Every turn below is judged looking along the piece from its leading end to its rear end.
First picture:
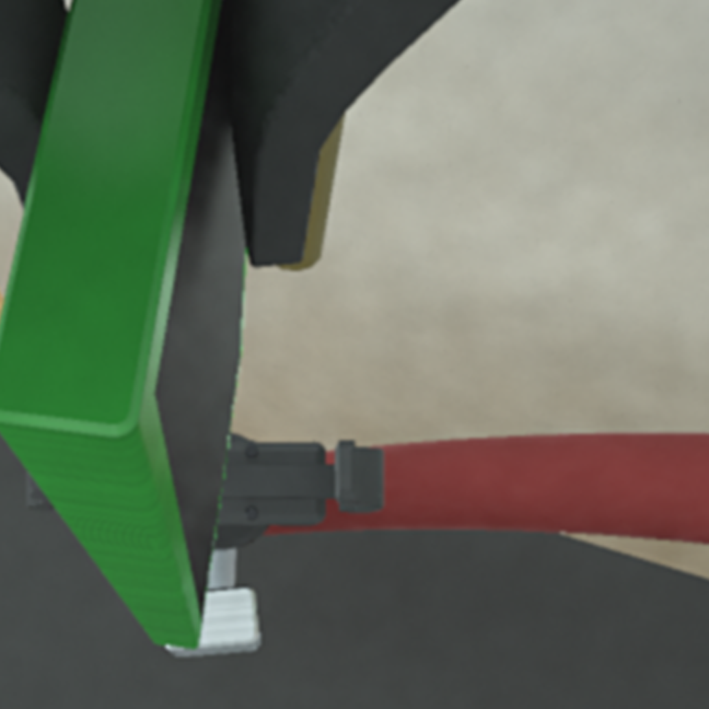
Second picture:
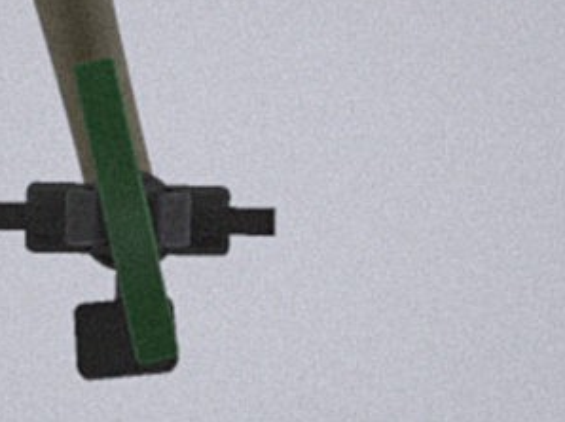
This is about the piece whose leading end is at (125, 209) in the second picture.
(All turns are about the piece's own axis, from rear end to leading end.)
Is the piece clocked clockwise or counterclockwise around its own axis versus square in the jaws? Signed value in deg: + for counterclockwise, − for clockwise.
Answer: 14
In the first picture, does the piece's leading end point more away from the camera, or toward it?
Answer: Away
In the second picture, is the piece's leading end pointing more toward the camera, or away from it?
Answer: Toward
